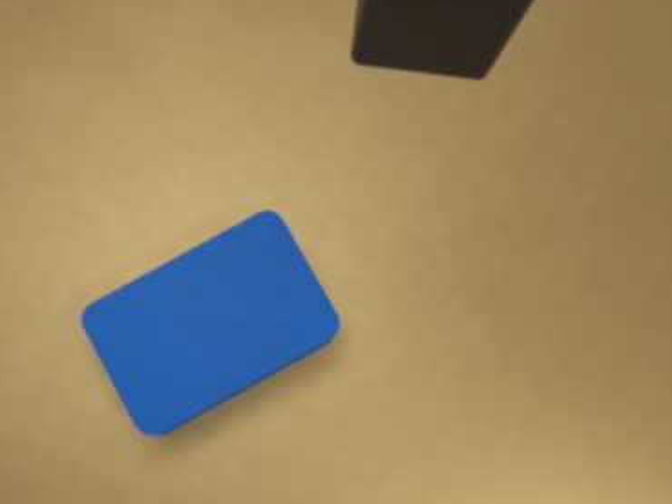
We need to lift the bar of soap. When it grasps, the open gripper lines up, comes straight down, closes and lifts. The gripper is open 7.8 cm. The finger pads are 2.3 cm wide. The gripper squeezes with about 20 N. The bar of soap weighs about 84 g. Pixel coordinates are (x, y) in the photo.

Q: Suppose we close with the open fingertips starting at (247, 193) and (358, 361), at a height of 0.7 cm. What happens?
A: It's held firmly, and lifts cleanly.
